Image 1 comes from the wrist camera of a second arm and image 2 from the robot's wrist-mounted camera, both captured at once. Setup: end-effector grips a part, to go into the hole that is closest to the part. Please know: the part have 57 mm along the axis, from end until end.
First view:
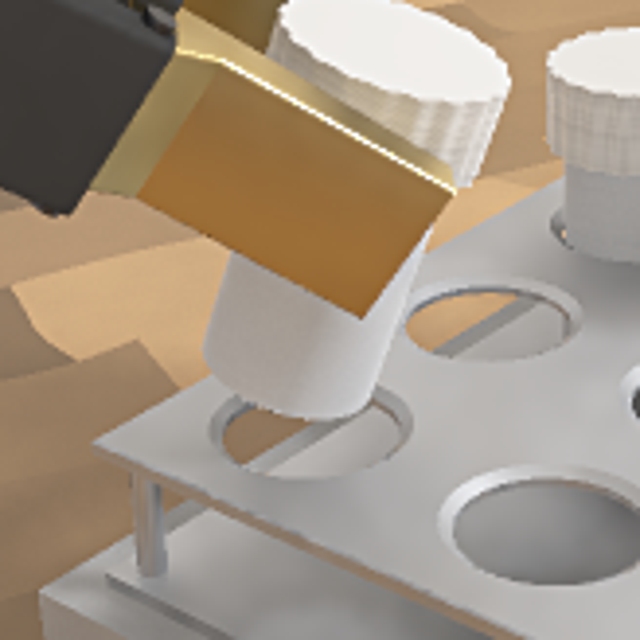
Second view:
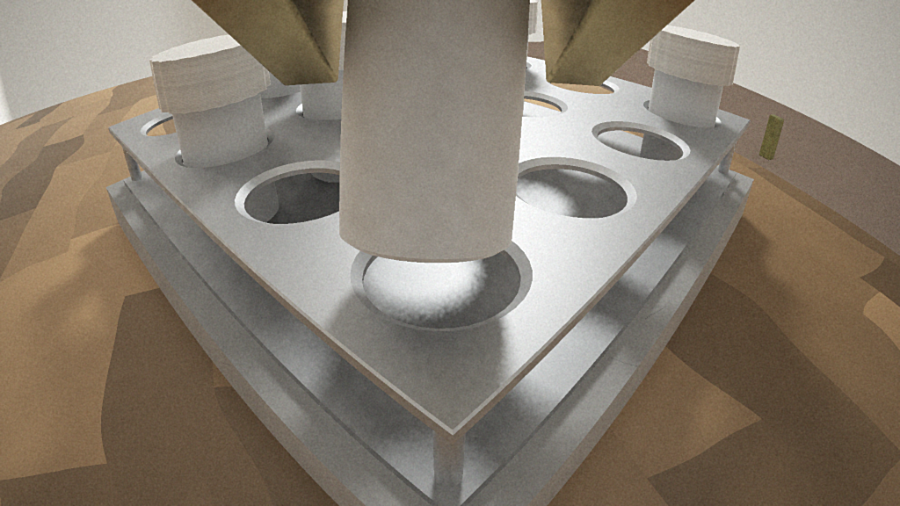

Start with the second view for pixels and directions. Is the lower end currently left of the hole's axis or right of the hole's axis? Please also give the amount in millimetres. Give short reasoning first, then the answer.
Lower end at (425, 239), hole at (441, 267)
Gap along the axis ≈ 8.2 mm
Pushed straight in, it lands at (426, 279)
Its miss has a component of 15.1 px left
Scale that way ≈ 5.76 px/mm
Offset = 15.1 / 5.76 = 2.6 mm
Answer: left, 2.6 mm
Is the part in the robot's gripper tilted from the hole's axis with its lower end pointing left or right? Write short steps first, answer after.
Lower end at (425, 239)
30 mm back along its center line: (435, 50)
If it were straight, that would be at (422, 52)
The difference has a component of 12.9 px right
At about 7.02 px/mm, that's 12.9 / 7.02 = 1.8 mm
Its top leans asin(1.8 / 30) = 3° that way, so its lower end points left
Answer: left
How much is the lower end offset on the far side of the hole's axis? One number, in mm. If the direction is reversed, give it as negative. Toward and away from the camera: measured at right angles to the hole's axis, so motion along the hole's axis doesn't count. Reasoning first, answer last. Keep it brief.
The second view: lower end at (425, 239), hole at (441, 267)
The first view: lower end at (285, 372), hole at (310, 424)
Let g be the gap along the axis, d the offset away from the second view's camera, and s the offset to the right in the second view
s ≈ -2.6 mm
In the second view it looks 4.5 mm out along the axis: 0.8 g + 0.6 d + 0.01 s = 4.5
In the first view it looks -3.6 mm across the axis (right is positive): 1.0 d + 0.03 s = -3.6
Solving: g = 8.3 mm, d = -3.5 mm
Answer: -3.5
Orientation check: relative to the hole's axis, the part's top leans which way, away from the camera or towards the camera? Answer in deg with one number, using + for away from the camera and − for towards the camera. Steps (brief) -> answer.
If it were straight, the part would be seen about 57° from end-on
It's seen about 75° from end-on
Its top leans 75 - 57 = 18° away from the camera, so its lower end points towards the camera
Answer: 18
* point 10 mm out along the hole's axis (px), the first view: (308, 369)
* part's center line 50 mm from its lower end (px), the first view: (381, 87)
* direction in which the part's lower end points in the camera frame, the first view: [-0.25, 0.81, 0.53]
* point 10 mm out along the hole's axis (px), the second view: (441, 218)
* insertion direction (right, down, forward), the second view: [-0.01, 0.81, 0.58]
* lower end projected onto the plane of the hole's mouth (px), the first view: (287, 417)
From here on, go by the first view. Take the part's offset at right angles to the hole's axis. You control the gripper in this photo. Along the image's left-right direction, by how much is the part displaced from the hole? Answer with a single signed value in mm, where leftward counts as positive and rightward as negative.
+3.6 mm
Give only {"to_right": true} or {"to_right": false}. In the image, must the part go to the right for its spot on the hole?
{"to_right": true}
